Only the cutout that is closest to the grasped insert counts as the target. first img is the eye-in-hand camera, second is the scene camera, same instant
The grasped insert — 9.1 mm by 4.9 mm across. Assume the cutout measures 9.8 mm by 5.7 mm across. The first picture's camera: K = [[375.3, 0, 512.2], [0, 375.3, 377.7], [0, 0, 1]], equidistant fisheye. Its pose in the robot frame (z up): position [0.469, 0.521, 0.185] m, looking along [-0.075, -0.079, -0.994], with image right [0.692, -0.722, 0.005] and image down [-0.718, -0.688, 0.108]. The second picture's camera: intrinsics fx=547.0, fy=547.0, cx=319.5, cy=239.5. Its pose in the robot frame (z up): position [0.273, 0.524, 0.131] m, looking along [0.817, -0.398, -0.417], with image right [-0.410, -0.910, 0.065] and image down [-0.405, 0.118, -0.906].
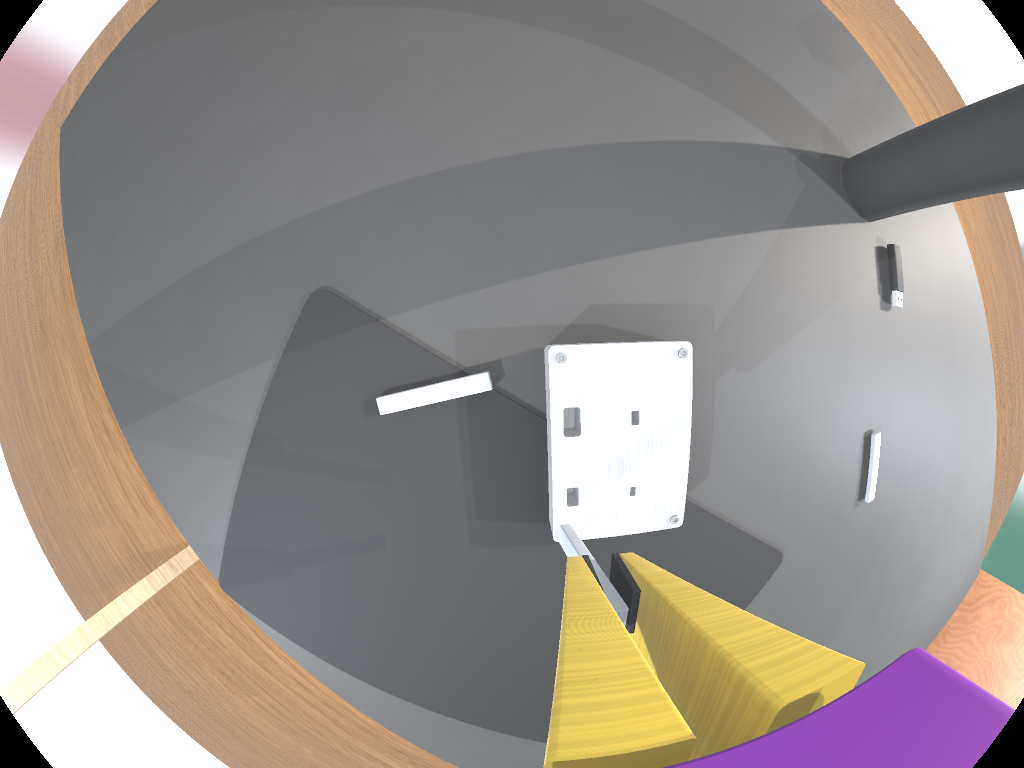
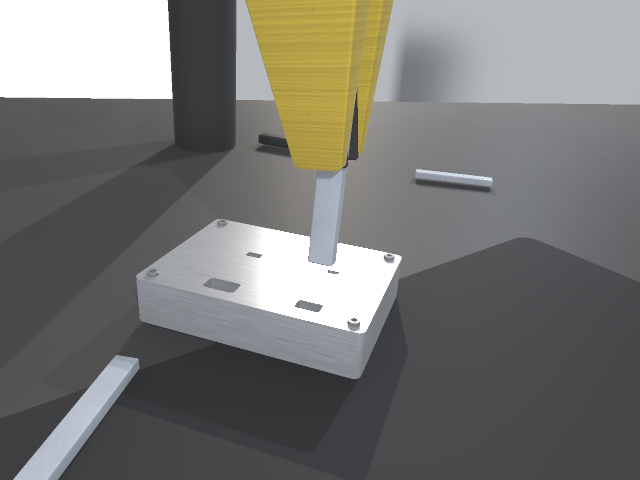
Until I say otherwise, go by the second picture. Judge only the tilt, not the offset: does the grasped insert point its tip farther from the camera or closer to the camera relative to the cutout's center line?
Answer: closer
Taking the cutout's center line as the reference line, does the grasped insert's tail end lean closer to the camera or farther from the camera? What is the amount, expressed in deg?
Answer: farther, 9°
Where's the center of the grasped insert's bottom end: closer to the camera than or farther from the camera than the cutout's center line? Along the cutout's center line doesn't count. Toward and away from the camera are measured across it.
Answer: closer
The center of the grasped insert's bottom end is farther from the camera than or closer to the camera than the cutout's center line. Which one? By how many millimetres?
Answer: closer, 8.5 mm
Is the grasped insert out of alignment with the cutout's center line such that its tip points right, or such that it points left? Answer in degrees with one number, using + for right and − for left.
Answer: -2
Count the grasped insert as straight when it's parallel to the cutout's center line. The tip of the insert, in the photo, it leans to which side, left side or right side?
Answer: left
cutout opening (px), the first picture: [572, 497]
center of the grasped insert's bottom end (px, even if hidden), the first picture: [564, 533]
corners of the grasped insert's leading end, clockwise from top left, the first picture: [560, 525], [569, 524], [568, 540], [559, 541]
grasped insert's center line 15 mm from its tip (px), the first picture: [575, 550]
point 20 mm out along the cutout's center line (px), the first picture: [579, 516]
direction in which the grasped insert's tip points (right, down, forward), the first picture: [-0.16, -0.09, 0.98]
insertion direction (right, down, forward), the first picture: [-0.01, -0.11, 0.99]
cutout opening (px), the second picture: [308, 306]
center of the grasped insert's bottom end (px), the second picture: [321, 262]
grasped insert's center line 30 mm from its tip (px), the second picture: [331, 178]
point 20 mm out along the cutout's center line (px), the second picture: [311, 259]
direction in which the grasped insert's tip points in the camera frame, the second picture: [-0.11, 0.96, 0.28]
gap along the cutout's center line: 23.2 mm
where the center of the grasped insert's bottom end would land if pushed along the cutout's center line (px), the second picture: [317, 318]
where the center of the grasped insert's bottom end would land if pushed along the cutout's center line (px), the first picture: [558, 509]
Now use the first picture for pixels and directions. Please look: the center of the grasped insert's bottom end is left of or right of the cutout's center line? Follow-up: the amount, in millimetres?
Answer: left, 8.4 mm
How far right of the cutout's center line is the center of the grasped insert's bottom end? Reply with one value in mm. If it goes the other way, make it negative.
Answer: -8.4
